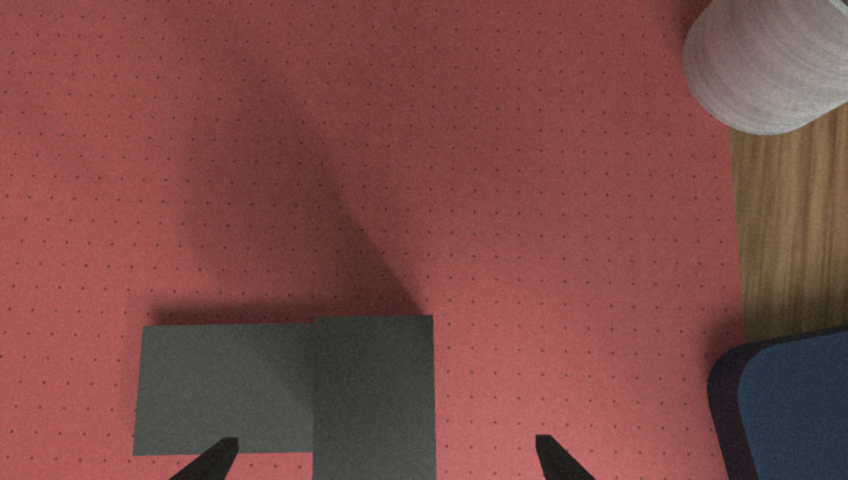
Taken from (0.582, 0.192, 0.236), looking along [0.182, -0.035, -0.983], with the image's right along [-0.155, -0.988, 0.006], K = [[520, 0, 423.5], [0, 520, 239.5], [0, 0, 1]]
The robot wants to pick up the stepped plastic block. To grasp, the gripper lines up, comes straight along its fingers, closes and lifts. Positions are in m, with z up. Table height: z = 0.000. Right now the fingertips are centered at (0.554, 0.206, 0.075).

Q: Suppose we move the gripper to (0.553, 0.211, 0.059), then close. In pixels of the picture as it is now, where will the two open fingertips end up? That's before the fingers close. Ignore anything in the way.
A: (241, 437) and (510, 435)

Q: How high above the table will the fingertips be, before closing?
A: 0.059 m

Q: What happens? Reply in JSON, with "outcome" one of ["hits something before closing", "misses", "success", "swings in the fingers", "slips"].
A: {"outcome": "success"}
